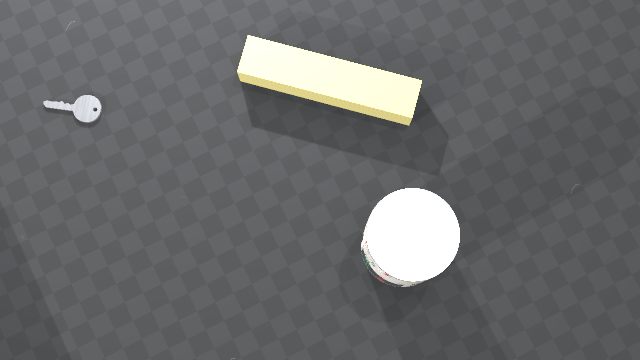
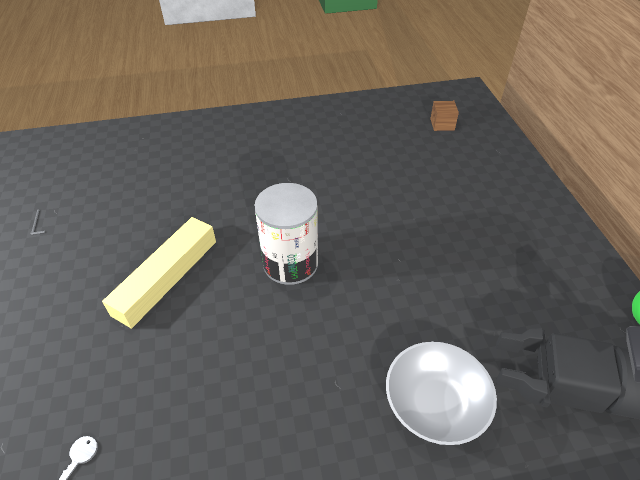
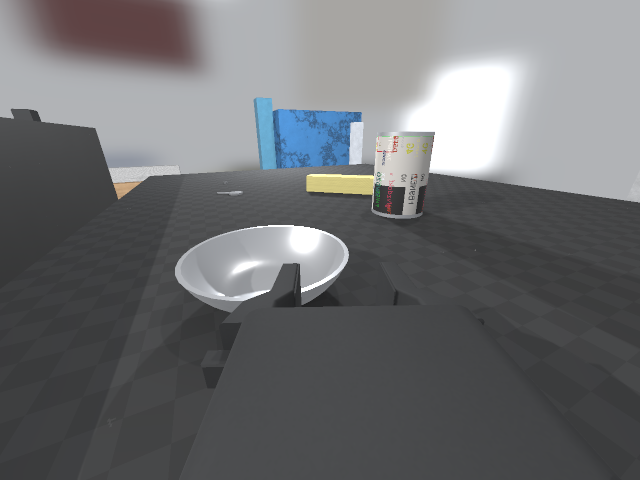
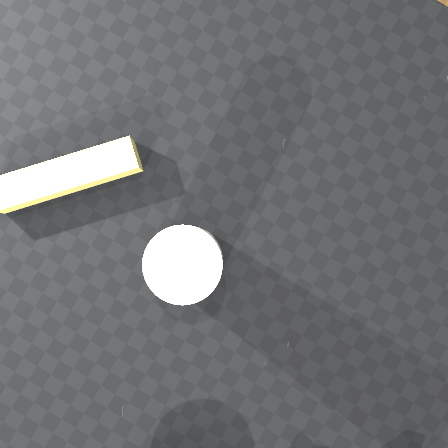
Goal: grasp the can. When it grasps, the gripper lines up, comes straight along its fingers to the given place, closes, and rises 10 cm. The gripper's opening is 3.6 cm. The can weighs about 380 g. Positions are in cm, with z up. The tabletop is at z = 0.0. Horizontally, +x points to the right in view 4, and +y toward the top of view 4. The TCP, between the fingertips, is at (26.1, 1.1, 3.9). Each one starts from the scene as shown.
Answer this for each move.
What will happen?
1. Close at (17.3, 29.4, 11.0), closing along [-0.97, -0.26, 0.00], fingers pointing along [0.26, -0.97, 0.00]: A finger hits the can on the way in.
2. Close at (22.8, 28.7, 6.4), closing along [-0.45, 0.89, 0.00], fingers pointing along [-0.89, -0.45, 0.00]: A finger hits the can on the way in.
